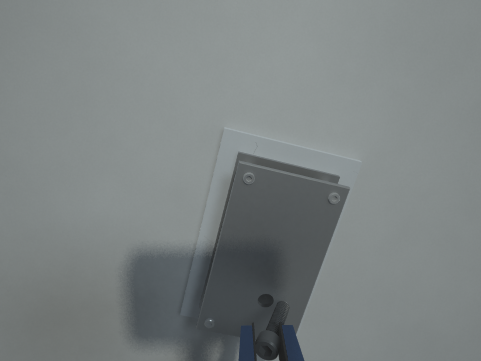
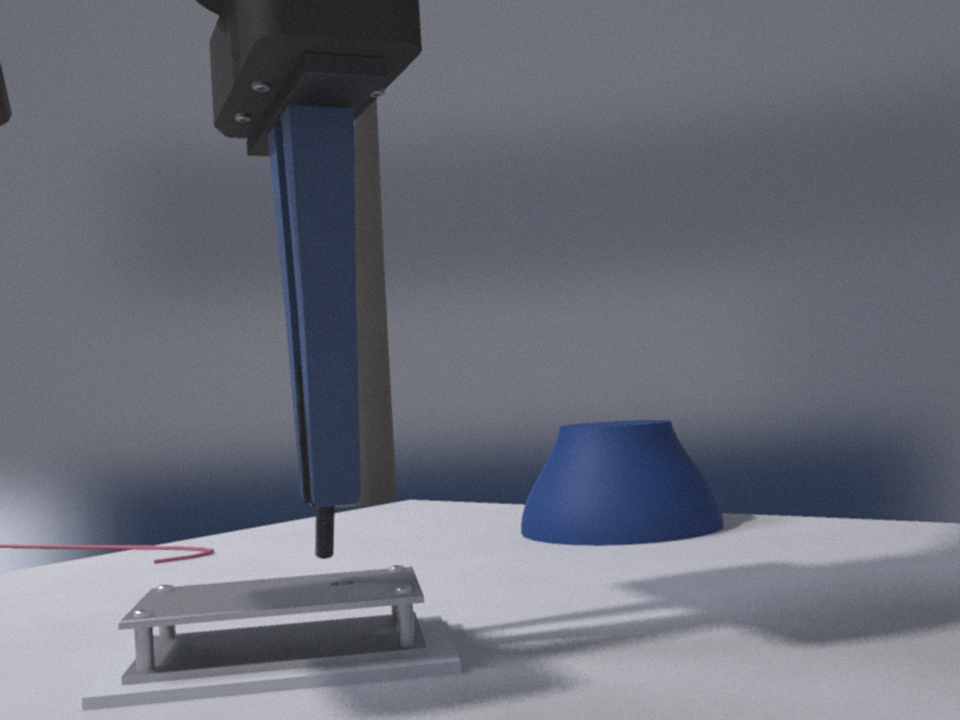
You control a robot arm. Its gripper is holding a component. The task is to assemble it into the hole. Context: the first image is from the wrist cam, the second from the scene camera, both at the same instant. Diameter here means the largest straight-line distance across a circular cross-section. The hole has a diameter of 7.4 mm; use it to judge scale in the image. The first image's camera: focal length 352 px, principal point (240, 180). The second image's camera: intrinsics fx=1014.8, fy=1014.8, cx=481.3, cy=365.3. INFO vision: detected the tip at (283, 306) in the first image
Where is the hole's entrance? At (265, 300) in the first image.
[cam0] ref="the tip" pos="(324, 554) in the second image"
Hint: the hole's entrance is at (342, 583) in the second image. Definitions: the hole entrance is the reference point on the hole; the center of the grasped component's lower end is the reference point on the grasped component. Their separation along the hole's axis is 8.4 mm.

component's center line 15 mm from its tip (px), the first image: (274, 329)
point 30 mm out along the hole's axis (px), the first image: (272, 351)
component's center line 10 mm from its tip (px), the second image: (324, 526)
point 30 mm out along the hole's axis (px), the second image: (336, 486)
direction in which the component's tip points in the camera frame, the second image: [-0.07, 0.94, 0.33]
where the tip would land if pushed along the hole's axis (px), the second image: (325, 581)
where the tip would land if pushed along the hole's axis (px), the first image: (280, 293)
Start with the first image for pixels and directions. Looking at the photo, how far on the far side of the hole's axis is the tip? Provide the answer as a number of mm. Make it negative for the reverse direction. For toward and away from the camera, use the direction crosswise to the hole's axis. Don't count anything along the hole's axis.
-2.4
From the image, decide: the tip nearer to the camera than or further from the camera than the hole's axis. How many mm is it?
2.4 mm nearer
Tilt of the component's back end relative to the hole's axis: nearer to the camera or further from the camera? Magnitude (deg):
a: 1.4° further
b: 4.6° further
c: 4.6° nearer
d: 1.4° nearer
c
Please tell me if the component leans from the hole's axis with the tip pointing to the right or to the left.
right
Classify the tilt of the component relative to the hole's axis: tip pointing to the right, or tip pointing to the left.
right
